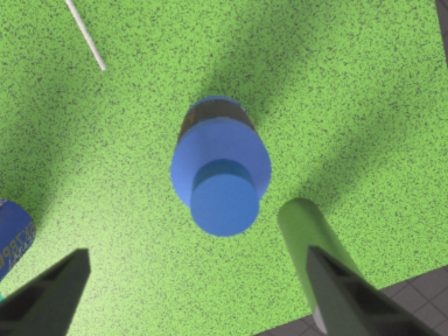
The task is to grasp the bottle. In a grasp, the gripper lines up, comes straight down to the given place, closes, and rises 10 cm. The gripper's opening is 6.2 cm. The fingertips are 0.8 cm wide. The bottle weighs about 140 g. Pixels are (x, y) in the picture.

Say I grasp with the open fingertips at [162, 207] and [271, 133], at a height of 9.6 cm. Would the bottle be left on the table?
No.
